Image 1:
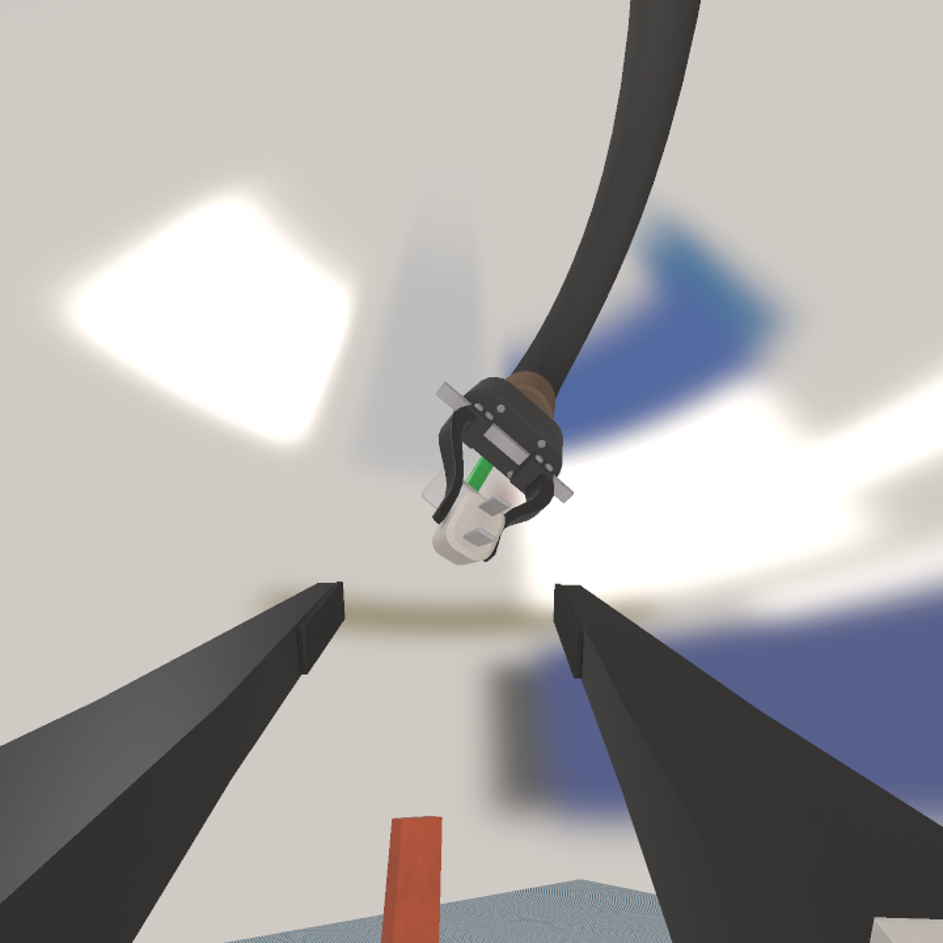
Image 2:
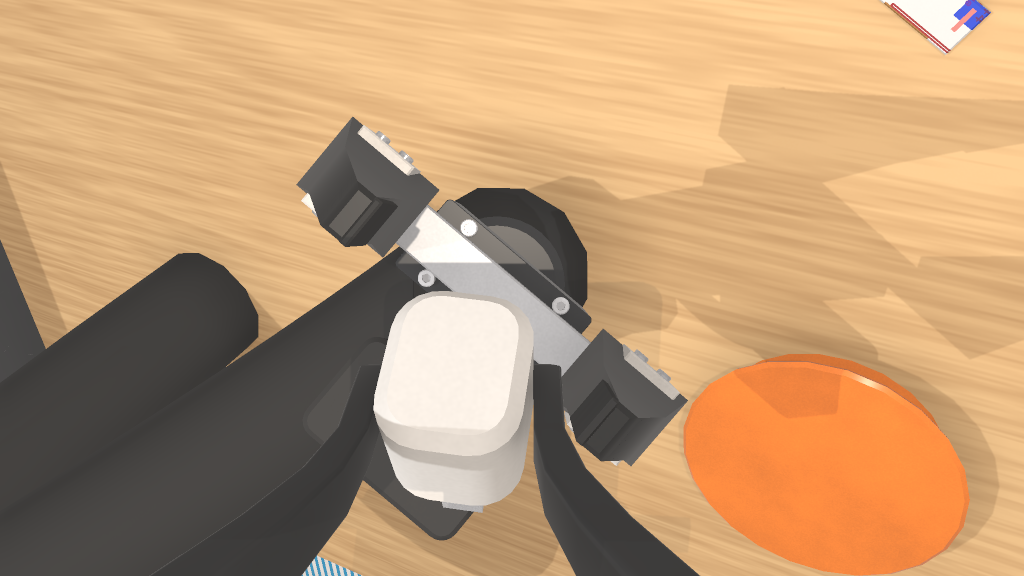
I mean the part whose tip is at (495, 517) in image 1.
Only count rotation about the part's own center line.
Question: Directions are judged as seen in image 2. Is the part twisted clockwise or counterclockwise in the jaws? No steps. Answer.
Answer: clockwise
